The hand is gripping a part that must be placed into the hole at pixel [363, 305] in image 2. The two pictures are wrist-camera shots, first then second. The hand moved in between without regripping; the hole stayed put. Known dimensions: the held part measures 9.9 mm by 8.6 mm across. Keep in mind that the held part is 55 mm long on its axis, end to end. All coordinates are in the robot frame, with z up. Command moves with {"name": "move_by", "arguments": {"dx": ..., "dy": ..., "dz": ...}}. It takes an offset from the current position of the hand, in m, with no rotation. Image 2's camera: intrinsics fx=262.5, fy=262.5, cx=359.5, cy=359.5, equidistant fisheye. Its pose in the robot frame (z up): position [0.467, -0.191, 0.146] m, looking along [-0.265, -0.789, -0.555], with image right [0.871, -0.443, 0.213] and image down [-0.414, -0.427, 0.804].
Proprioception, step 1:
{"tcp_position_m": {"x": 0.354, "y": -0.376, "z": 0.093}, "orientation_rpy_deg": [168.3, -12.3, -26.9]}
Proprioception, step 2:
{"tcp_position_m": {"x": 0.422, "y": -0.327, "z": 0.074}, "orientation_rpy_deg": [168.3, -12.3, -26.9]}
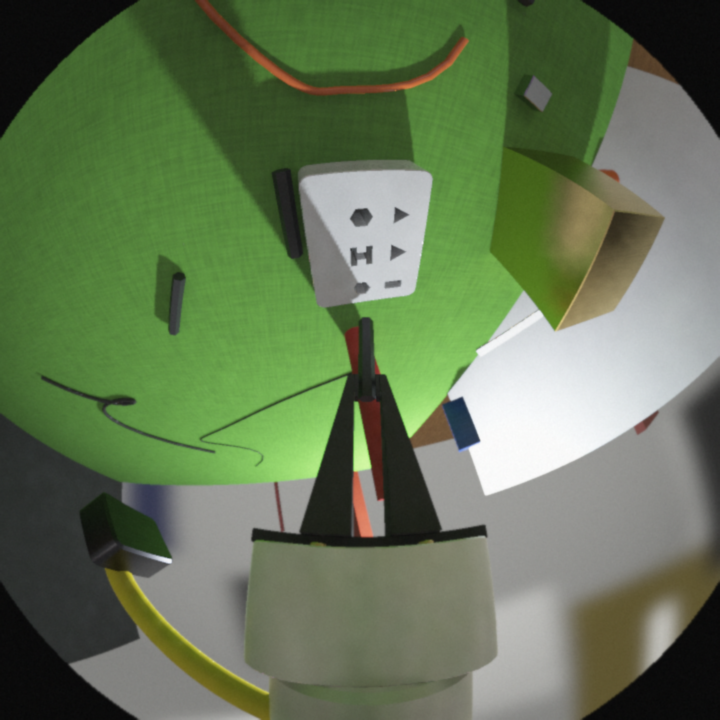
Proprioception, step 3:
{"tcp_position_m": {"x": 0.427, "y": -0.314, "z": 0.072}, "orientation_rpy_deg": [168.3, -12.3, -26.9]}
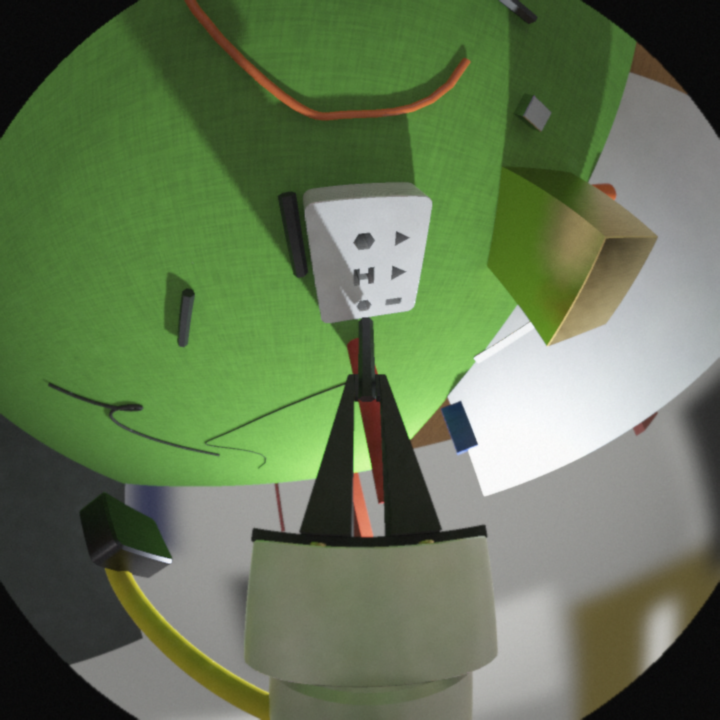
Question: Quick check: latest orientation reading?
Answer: [168.3, -12.3, -26.9]
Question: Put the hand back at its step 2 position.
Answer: {"name": "move_by", "arguments": {"dx": -0.005, "dy": -0.013, "dz": 0.002}}
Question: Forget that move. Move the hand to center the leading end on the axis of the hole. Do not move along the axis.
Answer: {"name": "move_by", "arguments": {"dx": 0.004, "dy": 0.006, "dz": 0.000}}
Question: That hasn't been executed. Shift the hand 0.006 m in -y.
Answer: {"name": "move_by", "arguments": {"dx": 0.000, "dy": -0.006, "dz": 0.000}}
